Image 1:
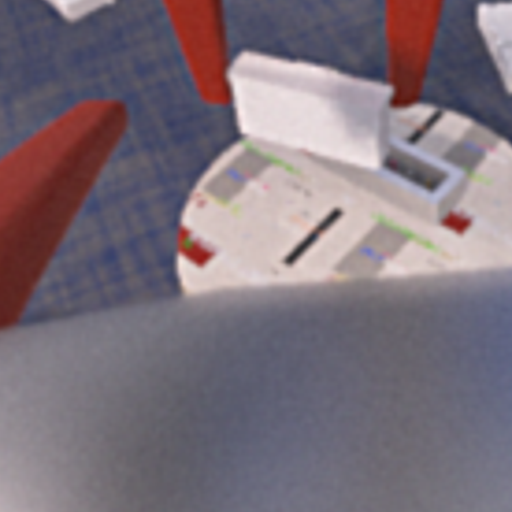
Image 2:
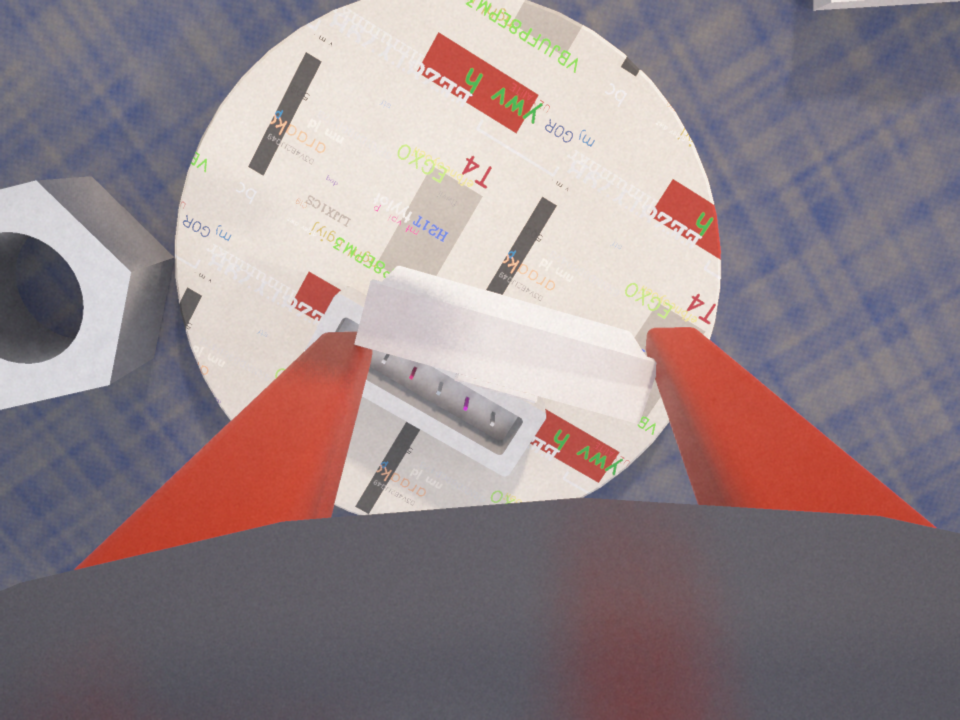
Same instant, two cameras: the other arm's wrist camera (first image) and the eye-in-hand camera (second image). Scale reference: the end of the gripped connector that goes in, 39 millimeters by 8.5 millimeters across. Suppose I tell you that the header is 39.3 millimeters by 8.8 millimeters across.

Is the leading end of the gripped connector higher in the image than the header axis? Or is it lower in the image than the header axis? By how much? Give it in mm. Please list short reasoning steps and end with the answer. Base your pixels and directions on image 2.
Leading end at (507, 323), header at (424, 387)
Gap along the axis ≈ 20.5 mm
Pushed straight in, it lands at (507, 300)
Its miss has a component of 88.1 px toward the top of the picture
Scale that way ≈ 5.22 px/mm
Offset = 88.1 / 5.22 = 16.9 mm
Answer: higher, 16.9 mm
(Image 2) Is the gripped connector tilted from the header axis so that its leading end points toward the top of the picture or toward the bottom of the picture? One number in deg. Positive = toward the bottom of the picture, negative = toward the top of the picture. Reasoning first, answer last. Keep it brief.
Leading end at (507, 323)
20 mm back along its center line: (506, 353)
If it were straight, that would be at (507, 354)
The difference has a component of 1.2 px toward the top of the picture
At about 7.13 px/mm, that's 1.2 / 7.13 = 0.2 mm
Its rear end leans asin(0.2 / 20) = 1° that way, so its leading end points toward the bottom of the picture
Answer: +1
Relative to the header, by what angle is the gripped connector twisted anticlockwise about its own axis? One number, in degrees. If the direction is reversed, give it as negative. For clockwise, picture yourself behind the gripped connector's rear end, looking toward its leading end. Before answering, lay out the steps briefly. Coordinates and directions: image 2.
Across its leading end, its midline runs from (389, 290) to (624, 356)
Matched to the header, that would run from (401, 260) to (610, 384)
So it's rolled about 15° anticlockwise
Answer: +15
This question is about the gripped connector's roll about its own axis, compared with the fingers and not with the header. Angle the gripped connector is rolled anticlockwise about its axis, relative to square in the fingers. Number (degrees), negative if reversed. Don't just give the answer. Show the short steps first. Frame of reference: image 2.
Across its leading end, its midline runs from (389, 290) to (624, 356)
Square in the fingers, that would run from (385, 324) to (630, 322)
So it's rolled about 17° clockwise
Answer: -17
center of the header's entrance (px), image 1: (384, 154)
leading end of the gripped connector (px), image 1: (314, 140)
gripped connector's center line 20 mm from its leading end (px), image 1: (307, 80)
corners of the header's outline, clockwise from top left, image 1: (321, 135), (340, 119), (450, 174), (433, 193)
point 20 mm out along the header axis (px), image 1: (382, 101)
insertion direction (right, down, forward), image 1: [0.00, 0.73, 0.68]
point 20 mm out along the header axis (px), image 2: (412, 421)
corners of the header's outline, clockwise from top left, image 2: (344, 315), (524, 420), (501, 456), (322, 354)
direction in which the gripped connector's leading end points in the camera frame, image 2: [0.04, -0.24, 0.97]
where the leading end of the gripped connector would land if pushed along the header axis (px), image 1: (321, 195)
